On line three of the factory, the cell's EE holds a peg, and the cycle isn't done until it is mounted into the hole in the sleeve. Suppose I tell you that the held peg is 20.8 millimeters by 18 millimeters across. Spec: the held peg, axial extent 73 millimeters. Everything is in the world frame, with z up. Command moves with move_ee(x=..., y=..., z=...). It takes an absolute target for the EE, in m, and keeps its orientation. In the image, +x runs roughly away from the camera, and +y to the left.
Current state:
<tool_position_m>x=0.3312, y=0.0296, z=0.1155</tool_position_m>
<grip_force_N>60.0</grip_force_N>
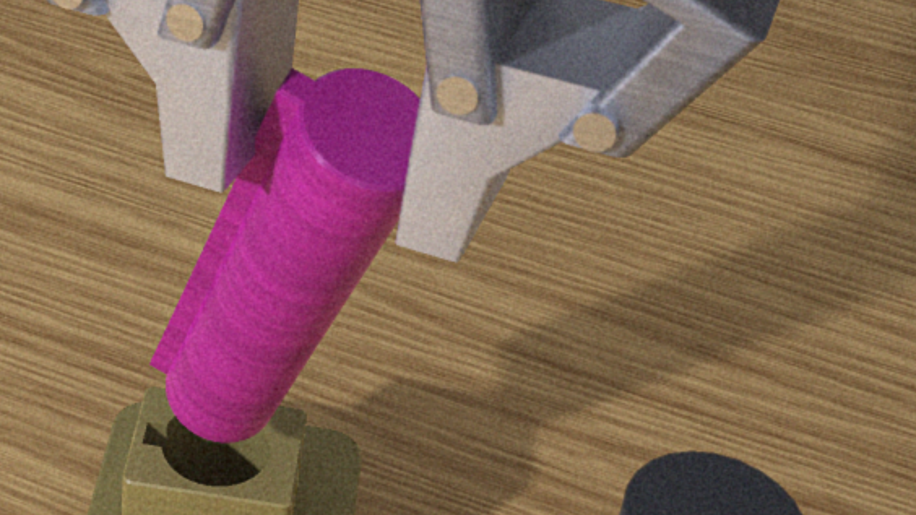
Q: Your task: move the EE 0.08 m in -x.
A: move_ee(x=0.2512, y=0.0296, z=0.1155)
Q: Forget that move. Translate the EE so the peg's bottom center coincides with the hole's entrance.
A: move_ee(x=0.3312, y=0.0295, z=0.1032)
